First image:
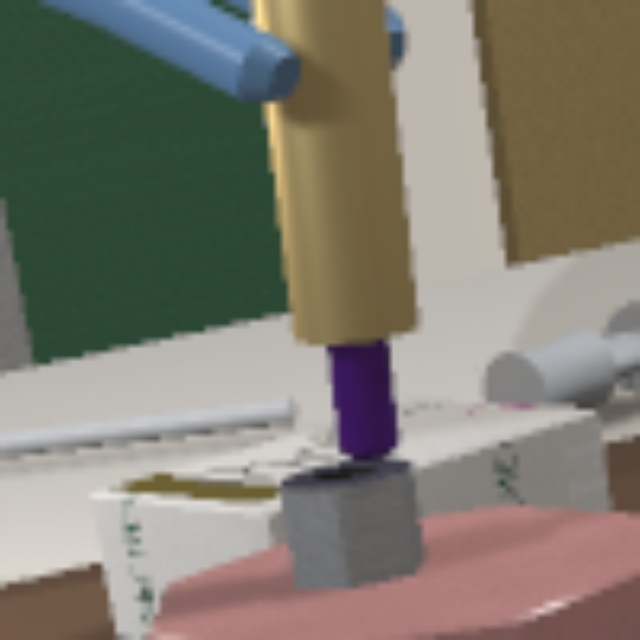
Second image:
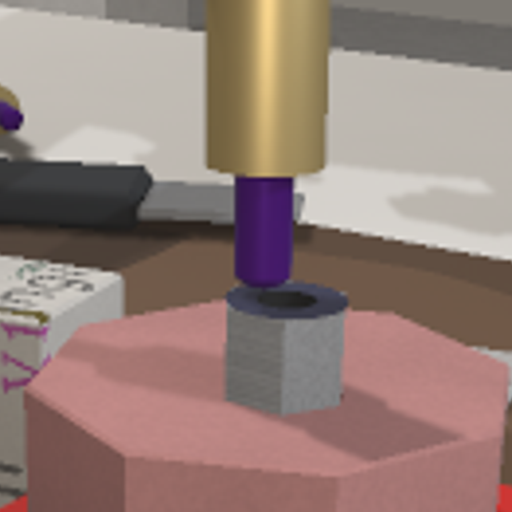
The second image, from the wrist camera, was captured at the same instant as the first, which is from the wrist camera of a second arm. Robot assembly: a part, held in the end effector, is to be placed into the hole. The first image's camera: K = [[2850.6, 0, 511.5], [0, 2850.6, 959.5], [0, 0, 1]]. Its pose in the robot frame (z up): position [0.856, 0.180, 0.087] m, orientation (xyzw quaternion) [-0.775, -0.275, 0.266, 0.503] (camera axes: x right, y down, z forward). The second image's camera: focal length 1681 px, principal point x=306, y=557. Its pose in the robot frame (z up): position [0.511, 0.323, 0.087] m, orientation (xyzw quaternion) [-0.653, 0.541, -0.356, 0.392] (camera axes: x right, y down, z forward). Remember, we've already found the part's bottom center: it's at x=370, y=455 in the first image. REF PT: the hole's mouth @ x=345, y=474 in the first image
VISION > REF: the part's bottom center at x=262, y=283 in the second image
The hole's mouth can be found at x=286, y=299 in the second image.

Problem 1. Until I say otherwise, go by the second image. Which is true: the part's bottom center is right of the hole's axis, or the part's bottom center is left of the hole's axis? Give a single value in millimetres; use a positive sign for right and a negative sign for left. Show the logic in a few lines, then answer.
Bottom at x=262, y=283, hole at x=286, y=299
Gap along the axis ≈ 1.1 mm
Pushed straight in, it lands at x=262, y=295
Its miss has a component of 24.8 px left
Scale that way ≈ 10.55 px/mm
Offset = 24.8 / 10.55 = 2.4 mm
=> -2.4
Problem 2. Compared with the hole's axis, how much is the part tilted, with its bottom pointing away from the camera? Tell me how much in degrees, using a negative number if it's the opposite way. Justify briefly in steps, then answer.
Bottom at x=262, y=283
20 mm back along its center line: x=266, y=63
If it were straight, that would be at x=269, y=65
The difference has a component of 1.8 px farther from the camera
At about 2.0 px/mm, that's 1.8 / 2.0 = 0.9 mm
Its back end leans asin(0.9 / 20) = 3° that way, so its bottom points closer to the camera
=> -3
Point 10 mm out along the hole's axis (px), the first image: x=328, y=362
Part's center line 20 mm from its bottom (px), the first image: x=344, y=228
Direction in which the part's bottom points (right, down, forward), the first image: [0.09, 0.92, 0.37]
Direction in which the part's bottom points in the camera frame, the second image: [-0.03, 0.92, 0.40]
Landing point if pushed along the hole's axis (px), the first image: x=372, y=467
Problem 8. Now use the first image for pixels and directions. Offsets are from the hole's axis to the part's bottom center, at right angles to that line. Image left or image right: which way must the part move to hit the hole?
Image left
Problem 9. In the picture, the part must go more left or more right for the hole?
More left
